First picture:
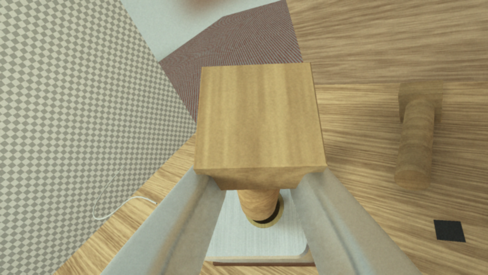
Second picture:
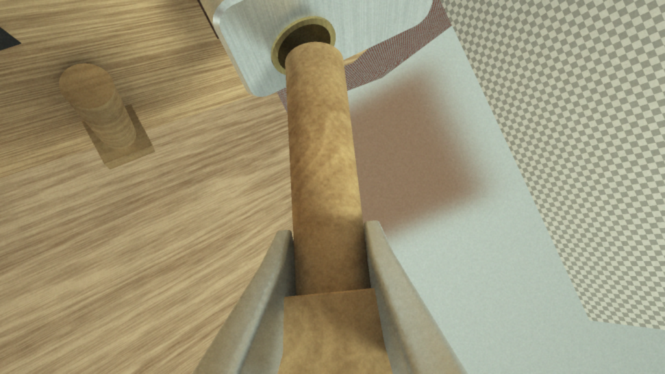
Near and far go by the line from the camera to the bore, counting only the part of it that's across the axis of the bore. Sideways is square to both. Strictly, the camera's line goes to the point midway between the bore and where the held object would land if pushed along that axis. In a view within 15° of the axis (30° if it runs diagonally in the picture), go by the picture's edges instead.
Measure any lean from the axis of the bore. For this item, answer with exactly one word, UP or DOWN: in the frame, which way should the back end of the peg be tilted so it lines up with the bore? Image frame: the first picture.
DOWN
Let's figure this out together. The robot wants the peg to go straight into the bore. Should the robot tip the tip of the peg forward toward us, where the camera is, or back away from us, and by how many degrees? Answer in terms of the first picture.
Forward toward us, 19.0 degrees.
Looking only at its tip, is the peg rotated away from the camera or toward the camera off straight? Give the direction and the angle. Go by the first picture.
Away from the camera, 19.0°
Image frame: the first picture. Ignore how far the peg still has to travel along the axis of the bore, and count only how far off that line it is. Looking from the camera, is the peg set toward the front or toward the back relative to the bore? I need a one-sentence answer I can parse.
It is set toward the back.
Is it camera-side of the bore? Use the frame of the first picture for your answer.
No.
